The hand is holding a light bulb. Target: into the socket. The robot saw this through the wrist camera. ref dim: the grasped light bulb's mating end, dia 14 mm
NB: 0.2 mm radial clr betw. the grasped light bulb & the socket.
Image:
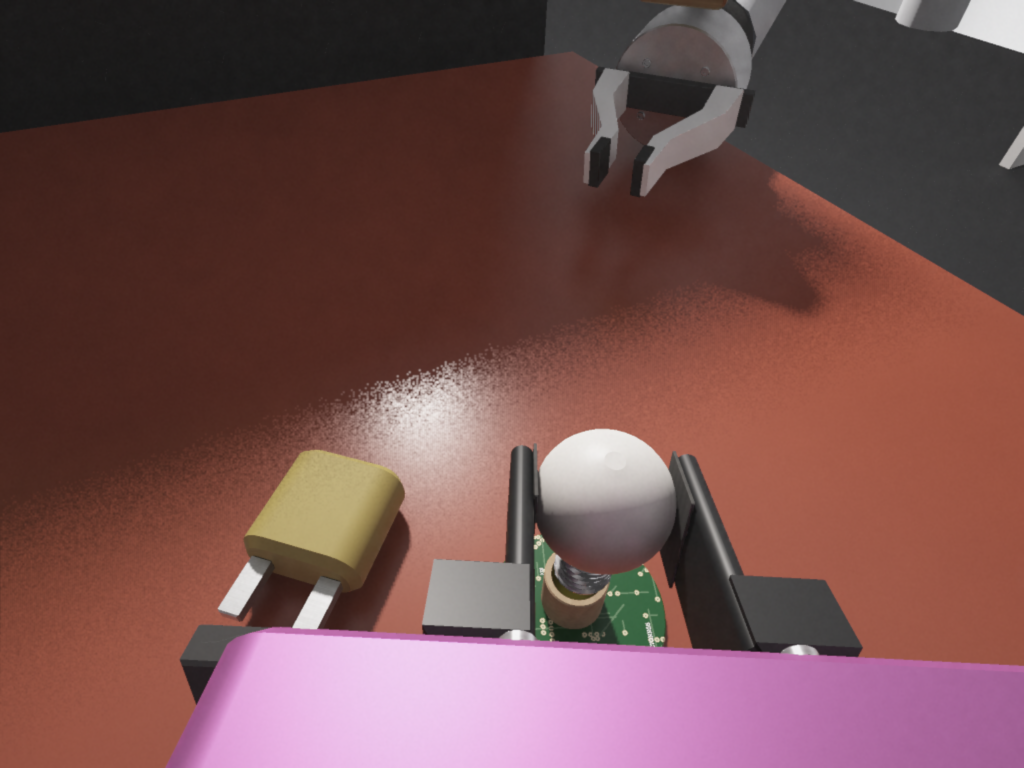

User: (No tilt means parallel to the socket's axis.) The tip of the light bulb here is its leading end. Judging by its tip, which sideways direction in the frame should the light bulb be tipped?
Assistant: Right

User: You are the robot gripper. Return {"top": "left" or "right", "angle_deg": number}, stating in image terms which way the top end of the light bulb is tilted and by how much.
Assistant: {"top": "right", "angle_deg": 2}

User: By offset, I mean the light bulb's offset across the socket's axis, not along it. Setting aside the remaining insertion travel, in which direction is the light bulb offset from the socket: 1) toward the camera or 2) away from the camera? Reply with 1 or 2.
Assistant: 1

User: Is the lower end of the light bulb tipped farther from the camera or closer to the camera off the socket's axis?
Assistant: Farther

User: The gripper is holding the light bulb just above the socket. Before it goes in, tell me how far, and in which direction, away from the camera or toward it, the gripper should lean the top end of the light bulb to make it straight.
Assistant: 2 degrees, away from the camera

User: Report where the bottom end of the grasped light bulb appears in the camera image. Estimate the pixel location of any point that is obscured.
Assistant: (582, 567)

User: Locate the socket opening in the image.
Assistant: (577, 574)

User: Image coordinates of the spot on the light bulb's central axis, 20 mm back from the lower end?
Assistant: (595, 526)

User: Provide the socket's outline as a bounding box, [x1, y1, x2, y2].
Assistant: [551, 551, 603, 600]

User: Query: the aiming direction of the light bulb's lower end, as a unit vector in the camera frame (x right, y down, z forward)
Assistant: [-0.04, 0.66, 0.75]

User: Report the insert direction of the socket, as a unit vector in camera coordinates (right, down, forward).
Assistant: [-0.03, 0.69, 0.72]

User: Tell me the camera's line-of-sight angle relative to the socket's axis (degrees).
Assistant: 27

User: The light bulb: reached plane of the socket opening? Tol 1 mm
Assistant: No

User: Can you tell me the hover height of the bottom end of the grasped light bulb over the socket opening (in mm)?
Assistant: 24.2

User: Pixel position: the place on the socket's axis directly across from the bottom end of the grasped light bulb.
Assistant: (587, 530)

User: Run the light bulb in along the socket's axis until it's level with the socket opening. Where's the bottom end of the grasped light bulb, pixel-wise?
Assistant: (572, 610)

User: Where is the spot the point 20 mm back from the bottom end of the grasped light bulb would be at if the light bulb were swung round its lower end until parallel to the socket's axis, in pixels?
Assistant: (593, 523)

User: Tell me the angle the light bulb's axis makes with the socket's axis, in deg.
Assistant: 3
